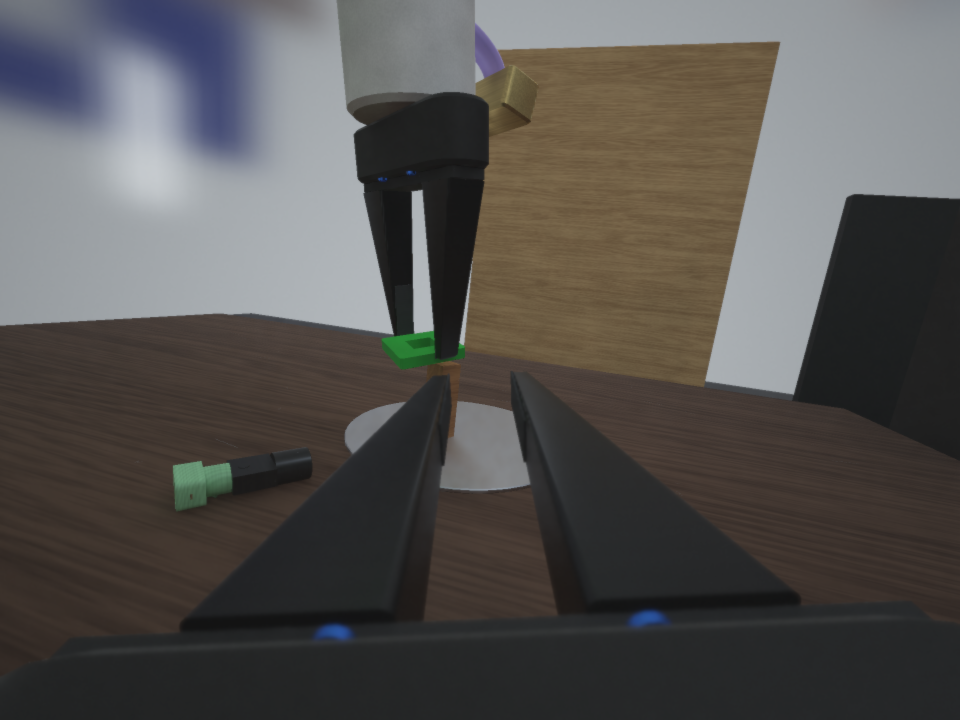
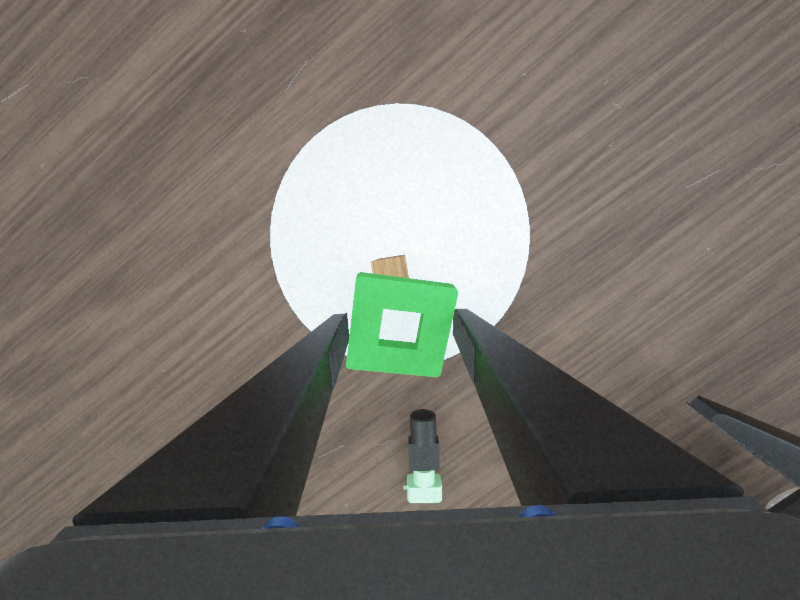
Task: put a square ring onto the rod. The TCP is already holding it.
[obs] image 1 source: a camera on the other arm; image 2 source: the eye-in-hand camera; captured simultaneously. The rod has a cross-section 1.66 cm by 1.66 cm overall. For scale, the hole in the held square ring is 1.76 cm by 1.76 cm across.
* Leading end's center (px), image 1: (422, 353)
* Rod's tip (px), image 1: (444, 362)
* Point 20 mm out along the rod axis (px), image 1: (447, 334)
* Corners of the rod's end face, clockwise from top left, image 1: (427, 361), (445, 359), (461, 364), (443, 366)
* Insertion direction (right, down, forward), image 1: [-0.11, 0.98, 0.19]
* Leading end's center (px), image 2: (399, 323)
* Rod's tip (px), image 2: (390, 276)
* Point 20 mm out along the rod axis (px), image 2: (388, 280)
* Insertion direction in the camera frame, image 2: [0.01, -0.15, 0.99]
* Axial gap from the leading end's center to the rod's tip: 8 mm
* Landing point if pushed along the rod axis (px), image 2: (399, 319)
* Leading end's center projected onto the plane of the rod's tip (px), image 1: (421, 365)
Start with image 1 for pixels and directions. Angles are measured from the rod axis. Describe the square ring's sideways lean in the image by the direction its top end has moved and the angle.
Left, 7.0°
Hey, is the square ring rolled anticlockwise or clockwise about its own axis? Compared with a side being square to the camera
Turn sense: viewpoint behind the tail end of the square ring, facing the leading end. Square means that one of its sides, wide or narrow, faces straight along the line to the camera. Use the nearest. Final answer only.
Anticlockwise
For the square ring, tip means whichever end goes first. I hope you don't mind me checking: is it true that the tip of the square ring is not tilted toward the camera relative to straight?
Yes
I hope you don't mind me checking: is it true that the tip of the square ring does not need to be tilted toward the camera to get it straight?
No
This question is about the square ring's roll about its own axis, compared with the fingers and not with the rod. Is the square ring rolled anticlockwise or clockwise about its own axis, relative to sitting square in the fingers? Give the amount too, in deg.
Clockwise, 11.0 degrees
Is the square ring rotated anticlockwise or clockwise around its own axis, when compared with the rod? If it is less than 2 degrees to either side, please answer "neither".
Clockwise
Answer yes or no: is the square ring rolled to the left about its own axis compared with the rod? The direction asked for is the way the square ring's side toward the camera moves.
Yes
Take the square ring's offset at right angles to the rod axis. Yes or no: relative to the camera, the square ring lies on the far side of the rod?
No
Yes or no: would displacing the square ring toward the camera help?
No
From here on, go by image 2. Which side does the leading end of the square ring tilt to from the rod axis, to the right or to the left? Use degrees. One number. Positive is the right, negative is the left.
-4.5
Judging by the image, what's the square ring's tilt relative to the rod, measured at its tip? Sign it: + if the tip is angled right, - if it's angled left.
-4.5°
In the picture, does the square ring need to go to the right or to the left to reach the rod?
It needs to go to the left.
